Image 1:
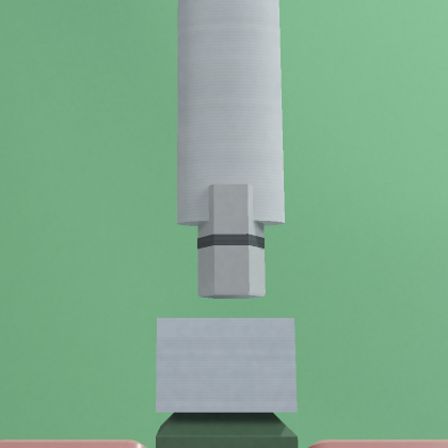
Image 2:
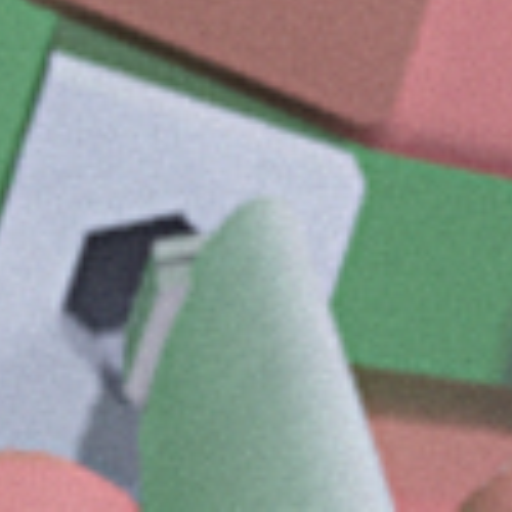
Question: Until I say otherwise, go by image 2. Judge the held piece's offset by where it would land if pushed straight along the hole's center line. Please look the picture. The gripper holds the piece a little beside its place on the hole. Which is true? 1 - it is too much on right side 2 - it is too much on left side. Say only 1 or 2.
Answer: 1
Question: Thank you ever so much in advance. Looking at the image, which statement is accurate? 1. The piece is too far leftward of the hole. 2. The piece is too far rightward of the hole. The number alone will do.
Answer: 2
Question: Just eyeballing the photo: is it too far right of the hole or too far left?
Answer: It's too far right.
